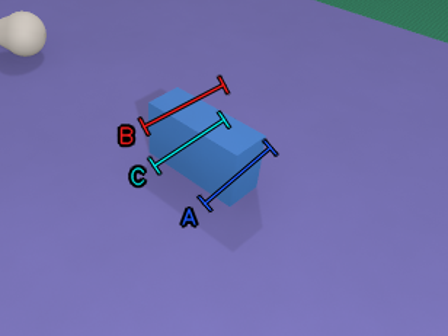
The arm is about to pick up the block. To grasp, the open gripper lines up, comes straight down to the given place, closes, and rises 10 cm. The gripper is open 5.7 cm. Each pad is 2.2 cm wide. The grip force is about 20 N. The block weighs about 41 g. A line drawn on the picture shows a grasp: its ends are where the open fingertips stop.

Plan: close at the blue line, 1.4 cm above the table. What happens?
It's held firmly, and lifts cleanly.
